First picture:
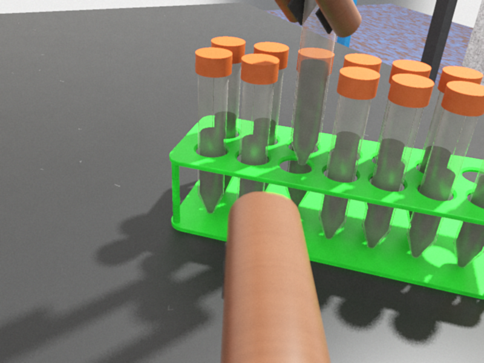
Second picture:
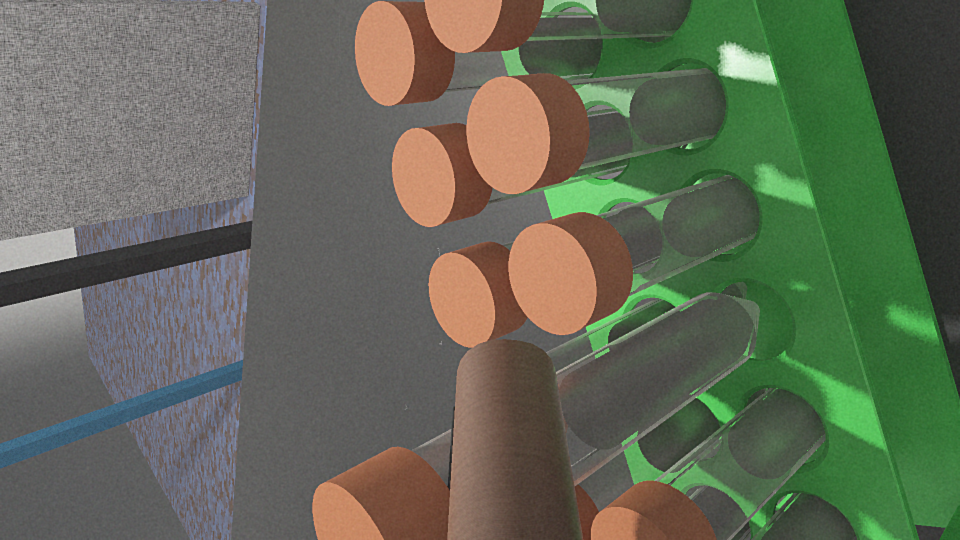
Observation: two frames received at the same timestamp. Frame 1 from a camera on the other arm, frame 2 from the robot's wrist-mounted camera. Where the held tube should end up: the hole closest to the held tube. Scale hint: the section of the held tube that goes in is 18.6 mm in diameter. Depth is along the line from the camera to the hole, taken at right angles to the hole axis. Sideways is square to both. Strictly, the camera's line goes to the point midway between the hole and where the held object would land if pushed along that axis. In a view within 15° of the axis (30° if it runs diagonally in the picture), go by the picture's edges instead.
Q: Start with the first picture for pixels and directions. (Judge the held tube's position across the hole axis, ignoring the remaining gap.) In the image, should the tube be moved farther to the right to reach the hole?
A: No
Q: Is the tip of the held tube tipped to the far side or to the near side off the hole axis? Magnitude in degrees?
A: 0 deg
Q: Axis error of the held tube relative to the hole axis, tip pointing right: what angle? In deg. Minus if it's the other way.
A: +1
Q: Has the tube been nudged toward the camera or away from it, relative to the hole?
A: Toward it
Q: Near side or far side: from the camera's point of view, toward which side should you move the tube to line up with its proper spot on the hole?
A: Far side
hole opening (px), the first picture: (296, 164)
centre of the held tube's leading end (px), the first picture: (302, 163)
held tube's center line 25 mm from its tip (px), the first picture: (306, 127)
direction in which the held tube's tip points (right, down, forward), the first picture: [-0.04, 0.86, 0.51]
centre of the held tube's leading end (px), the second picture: (750, 309)
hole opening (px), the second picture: (748, 323)
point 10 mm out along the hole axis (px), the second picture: (729, 335)
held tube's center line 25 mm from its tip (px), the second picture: (699, 341)
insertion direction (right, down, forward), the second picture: [0.72, -0.24, 0.65]
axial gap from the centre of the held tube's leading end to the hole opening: 0.0034 m
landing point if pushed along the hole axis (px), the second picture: (756, 305)
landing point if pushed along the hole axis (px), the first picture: (301, 168)
